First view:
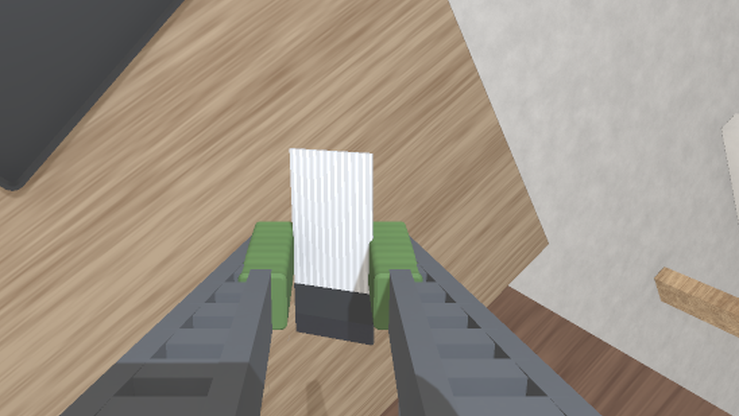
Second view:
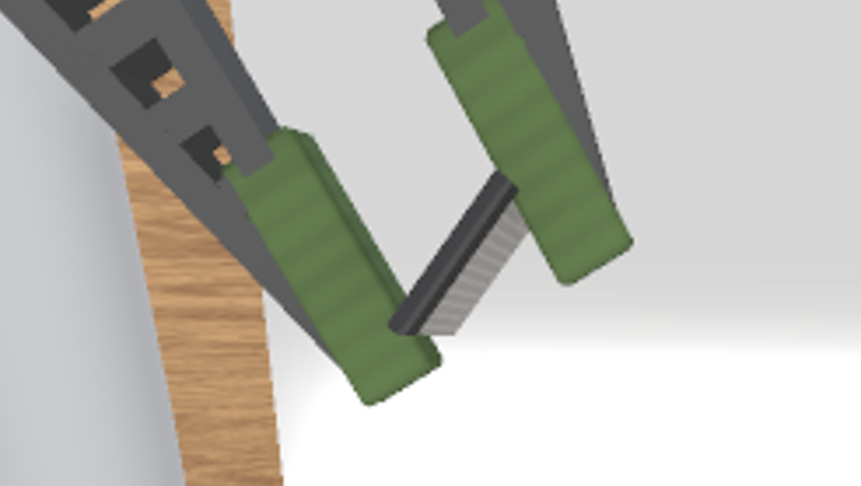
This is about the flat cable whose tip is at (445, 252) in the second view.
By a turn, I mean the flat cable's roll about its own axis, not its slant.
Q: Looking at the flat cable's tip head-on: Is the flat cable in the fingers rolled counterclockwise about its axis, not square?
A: Yes
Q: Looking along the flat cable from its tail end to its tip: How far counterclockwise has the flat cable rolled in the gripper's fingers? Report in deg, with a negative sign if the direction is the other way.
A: -21
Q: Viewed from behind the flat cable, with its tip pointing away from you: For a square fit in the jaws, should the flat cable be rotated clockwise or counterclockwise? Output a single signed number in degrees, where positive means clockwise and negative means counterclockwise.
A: -21
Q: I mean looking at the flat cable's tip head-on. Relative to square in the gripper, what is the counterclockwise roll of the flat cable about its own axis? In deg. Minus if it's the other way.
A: 21
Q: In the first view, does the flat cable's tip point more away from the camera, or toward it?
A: Away
